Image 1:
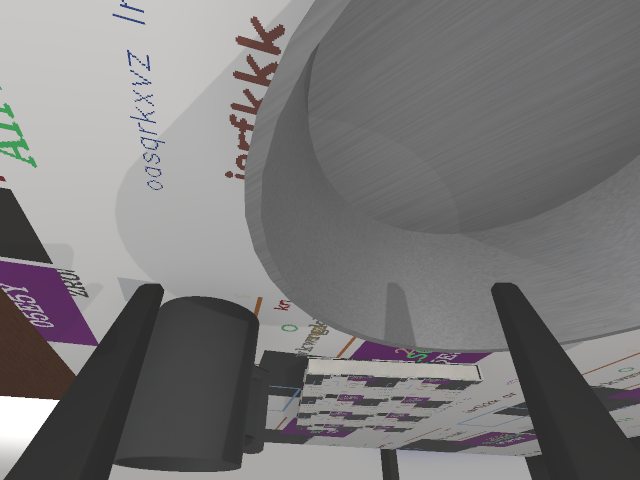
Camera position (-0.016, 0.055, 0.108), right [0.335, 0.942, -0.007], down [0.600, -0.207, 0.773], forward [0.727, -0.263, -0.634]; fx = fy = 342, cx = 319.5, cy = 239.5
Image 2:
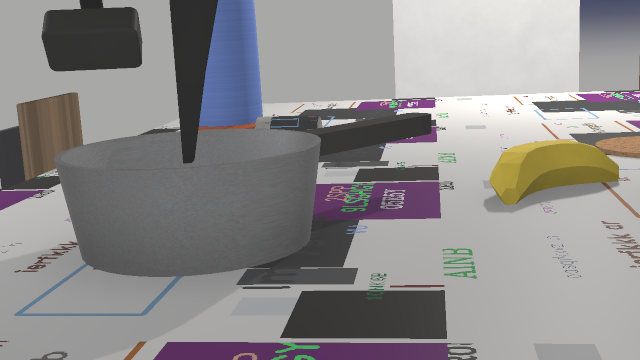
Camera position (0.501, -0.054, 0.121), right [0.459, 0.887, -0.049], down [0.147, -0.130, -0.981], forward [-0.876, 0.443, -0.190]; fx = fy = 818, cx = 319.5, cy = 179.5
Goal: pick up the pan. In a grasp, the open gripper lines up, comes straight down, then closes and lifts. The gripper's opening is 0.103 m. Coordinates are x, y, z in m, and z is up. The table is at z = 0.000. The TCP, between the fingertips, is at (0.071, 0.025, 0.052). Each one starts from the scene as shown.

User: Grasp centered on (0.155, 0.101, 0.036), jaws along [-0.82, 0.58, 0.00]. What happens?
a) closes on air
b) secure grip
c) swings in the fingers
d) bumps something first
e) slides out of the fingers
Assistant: d

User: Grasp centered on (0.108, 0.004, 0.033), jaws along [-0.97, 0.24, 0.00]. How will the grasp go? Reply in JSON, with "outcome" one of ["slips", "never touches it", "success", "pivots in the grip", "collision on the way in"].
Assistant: {"outcome": "collision on the way in"}

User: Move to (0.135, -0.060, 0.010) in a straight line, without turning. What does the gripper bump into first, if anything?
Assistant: The pan

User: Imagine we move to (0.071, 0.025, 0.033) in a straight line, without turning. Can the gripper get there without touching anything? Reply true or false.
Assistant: true

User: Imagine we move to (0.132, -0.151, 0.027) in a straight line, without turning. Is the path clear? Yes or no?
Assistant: No

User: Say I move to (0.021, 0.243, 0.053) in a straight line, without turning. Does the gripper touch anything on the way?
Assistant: Yes.
